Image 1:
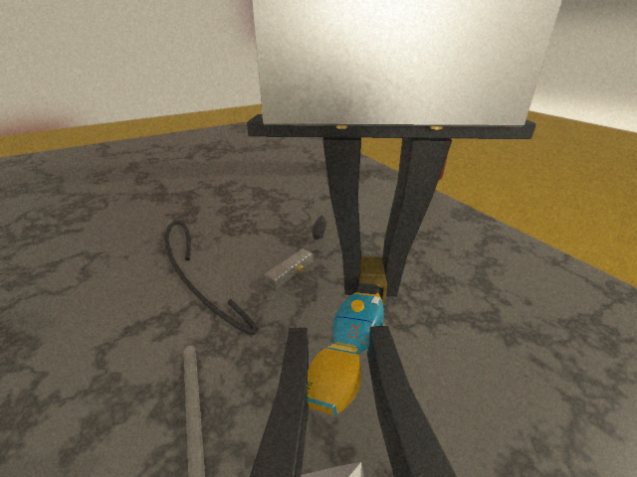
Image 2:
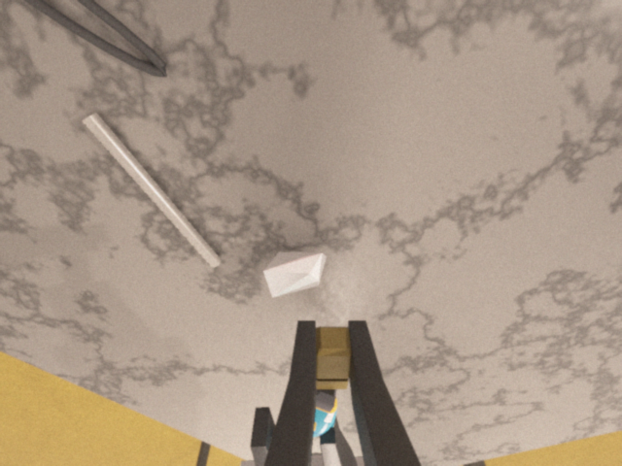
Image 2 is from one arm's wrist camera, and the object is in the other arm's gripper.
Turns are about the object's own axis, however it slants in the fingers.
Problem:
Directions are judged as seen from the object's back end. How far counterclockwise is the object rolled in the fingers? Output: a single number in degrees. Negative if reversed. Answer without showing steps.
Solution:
11
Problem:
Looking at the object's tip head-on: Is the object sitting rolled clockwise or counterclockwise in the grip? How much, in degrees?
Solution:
clockwise, 11°
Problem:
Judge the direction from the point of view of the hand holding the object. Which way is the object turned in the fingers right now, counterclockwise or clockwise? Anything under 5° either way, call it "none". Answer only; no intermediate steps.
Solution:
counterclockwise
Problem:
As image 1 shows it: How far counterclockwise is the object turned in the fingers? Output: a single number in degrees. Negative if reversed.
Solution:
11
